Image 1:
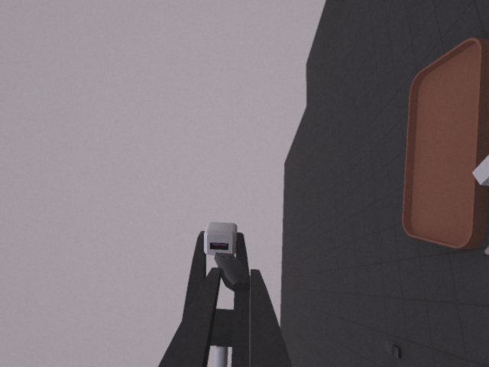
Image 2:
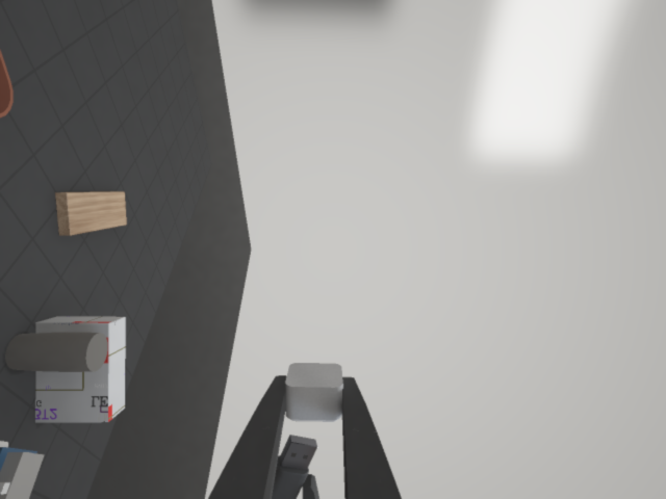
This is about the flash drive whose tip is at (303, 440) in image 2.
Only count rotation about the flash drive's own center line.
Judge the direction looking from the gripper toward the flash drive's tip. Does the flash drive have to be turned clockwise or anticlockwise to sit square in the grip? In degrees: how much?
Anticlockwise, 14 degrees
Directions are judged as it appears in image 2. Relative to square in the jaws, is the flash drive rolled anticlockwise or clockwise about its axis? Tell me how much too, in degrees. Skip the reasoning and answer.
Anticlockwise, 14 degrees
